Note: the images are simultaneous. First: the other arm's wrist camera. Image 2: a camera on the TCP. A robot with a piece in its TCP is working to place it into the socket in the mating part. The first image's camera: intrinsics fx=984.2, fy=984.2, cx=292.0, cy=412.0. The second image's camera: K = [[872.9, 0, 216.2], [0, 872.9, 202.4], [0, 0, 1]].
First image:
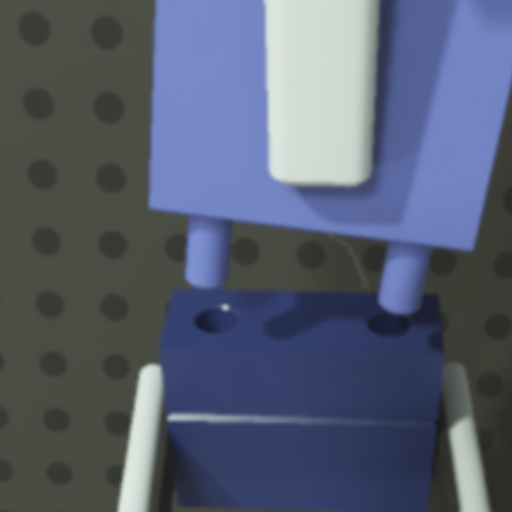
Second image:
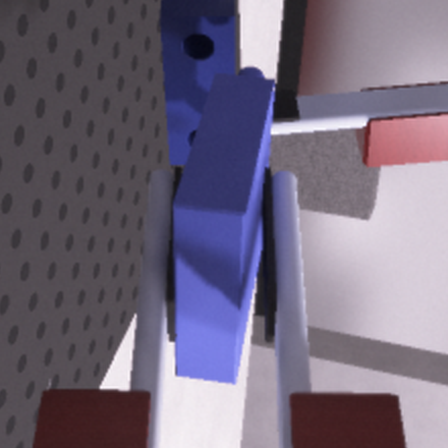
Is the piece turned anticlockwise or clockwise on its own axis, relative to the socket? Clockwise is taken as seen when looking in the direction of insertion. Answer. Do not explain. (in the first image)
clockwise

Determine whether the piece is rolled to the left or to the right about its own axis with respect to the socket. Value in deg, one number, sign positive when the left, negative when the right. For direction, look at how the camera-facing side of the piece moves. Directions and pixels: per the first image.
2

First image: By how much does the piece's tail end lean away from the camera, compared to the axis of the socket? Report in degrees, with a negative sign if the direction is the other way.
8

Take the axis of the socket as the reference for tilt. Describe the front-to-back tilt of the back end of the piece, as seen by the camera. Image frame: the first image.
Leaning away from the camera

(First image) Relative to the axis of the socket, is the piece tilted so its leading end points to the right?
no

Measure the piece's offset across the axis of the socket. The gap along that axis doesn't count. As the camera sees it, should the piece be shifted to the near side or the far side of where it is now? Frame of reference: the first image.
the far side

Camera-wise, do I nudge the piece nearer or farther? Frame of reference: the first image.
farther
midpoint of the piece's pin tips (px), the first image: (302, 294)
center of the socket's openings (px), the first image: (302, 320)
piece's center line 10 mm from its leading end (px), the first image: (312, 216)
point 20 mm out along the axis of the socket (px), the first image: (302, 186)
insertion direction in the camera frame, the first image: [0.01, 0.75, 0.66]
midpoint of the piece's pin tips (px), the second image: (248, 129)
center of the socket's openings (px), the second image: (200, 96)
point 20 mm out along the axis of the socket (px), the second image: (197, 164)
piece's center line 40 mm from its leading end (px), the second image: (214, 273)
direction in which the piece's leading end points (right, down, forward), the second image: [0.16, -0.62, 0.77]
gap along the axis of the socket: 11 mm
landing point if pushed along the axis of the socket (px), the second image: (247, 94)
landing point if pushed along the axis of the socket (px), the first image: (302, 364)
